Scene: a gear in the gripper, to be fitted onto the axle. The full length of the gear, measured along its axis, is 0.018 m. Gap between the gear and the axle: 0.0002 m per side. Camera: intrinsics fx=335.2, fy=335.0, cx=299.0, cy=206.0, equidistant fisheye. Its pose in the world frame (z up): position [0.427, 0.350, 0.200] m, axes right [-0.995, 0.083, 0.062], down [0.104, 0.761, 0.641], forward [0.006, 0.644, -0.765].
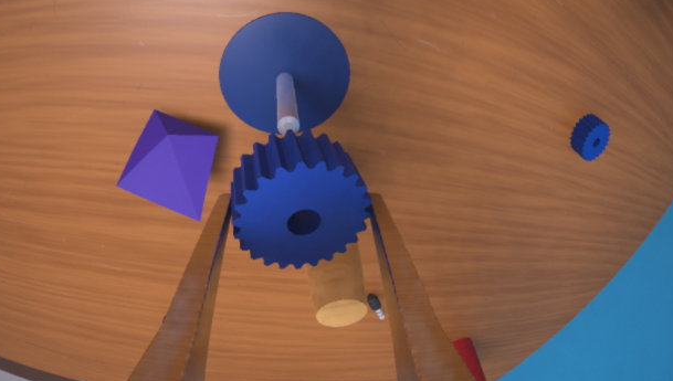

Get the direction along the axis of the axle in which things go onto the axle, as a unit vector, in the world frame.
[0.00, 0.00, -1.00]
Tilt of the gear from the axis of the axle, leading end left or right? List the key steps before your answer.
Leading end at [293, 185]
10 mm back along its center line: [299, 204]
If it were straight, that would be at [295, 204]
The difference has a component of 3.7 px right
At about 3.33 px/mm, that's 3.7 / 3.33 = 1.1 mm
Its rear end leans asin(1.1 / 10) = 6° that way, so its leading end points left
=> left
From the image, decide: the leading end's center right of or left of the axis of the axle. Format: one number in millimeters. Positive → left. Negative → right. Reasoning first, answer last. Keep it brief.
Leading end at [293, 185], axle at [288, 128]
Gap along the axis ≈ 41.1 mm
Pushed straight on, it lands at [289, 128]
Its miss has a component of 0.3 px right
Scale that way ≈ 2.36 px/mm
Offset = 0.3 / 2.36 = 0.1 mm
=> -0.1
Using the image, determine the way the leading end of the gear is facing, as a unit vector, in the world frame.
[0.11, -0.01, -0.99]
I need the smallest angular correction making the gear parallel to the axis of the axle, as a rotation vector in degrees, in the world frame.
[0, 6, 0]
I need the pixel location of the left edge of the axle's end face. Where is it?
[282, 128]
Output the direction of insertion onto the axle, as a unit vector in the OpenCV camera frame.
[-0.06, -0.64, 0.77]
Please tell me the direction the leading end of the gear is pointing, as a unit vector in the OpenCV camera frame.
[-0.17, -0.63, 0.76]
